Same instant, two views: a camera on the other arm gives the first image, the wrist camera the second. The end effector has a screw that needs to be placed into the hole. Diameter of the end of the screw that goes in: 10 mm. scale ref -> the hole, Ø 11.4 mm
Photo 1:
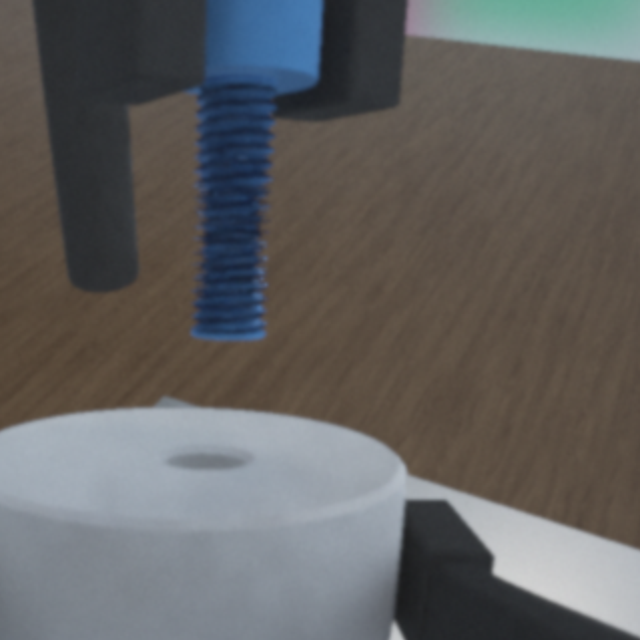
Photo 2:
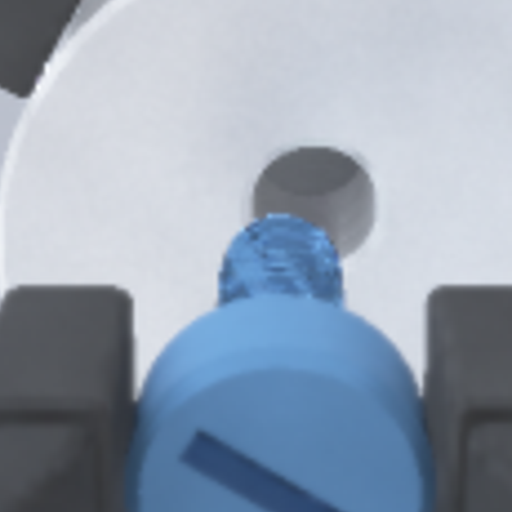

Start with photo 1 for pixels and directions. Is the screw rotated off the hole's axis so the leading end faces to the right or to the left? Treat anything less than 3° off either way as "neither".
neither
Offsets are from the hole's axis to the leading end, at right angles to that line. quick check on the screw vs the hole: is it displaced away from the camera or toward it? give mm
away from the camera, 1.4 mm
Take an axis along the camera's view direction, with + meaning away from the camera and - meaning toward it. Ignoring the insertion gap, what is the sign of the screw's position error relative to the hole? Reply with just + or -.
+
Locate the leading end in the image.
(228, 336)
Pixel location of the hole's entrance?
(205, 456)
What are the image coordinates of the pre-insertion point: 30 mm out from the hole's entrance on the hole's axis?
(209, 220)
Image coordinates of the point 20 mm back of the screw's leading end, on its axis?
(233, 171)
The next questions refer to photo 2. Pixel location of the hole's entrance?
(314, 210)
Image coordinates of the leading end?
(281, 270)
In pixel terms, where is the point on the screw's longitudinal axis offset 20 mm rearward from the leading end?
(280, 369)
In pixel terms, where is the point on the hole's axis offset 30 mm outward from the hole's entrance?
(323, 341)
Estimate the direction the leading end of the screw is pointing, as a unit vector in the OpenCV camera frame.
[0.01, -0.35, 0.94]
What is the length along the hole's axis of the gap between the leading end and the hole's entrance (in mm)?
15.8
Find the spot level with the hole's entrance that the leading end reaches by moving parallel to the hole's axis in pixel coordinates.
(280, 208)
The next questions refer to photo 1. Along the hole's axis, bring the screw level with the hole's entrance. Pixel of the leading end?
(225, 454)
